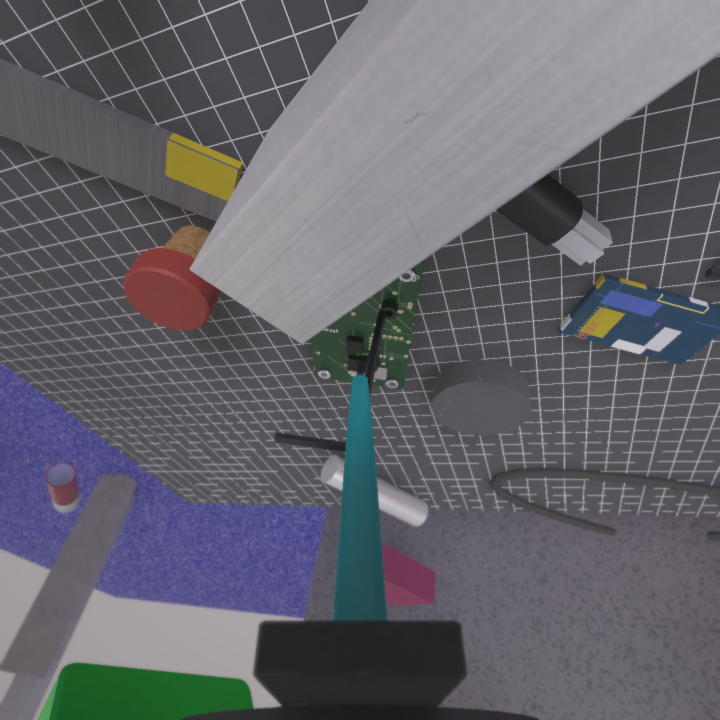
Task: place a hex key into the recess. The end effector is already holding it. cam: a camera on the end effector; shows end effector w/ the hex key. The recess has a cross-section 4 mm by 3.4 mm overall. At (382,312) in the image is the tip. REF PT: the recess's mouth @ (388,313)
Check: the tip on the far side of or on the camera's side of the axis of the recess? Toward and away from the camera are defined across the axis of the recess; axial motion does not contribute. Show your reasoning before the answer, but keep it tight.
Tip at (382,312), recess at (388,313)
Gap along the axis ≈ 3.6 mm
Pushed straight in, it lands at (383,305)
Its miss has a component of 6.8 px towards the camera
Scale that way ≈ 1.83 px/mm
Offset = 6.8 / 1.83 = 3.7 mm
So: Camera's side

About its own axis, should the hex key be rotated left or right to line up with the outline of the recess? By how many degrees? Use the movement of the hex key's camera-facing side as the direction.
Can't tell exactly from this view: somewhere between 5° left and 37° right. I'd look again from closer, or from another side.

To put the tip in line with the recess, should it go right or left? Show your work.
Tip at (382,312), recess at (388,313)
Gap along the axis ≈ 3.6 mm
Pushed straight in, it lands at (383,305)
Its miss has a component of 6.3 px left
Scale that way ≈ 2.6 px/mm
Offset = 6.3 / 2.6 = 2.4 mm
So: Right

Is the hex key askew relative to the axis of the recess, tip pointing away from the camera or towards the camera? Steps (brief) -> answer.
Tip at (382,312)
30 mm back along its center line: (371,365)
If it were straight, that would be at (370,375)
The difference has a component of 8.6 px towards the camera
At about 1.8 px/mm, that's 8.6 / 1.8 = 4.8 mm
Its back end leans asin(4.8 / 30) = 9° that way, so its tip points away from the camera
So: Away
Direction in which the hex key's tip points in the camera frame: [0.15, -0.66, 0.73]
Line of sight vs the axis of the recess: 46°
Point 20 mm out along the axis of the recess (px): (381,353)
